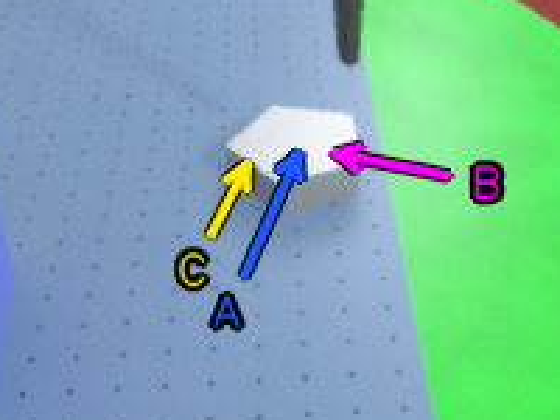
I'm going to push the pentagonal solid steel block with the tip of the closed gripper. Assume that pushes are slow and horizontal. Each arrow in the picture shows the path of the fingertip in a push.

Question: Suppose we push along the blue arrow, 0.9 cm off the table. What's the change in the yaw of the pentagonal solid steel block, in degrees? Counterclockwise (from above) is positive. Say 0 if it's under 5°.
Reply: 0
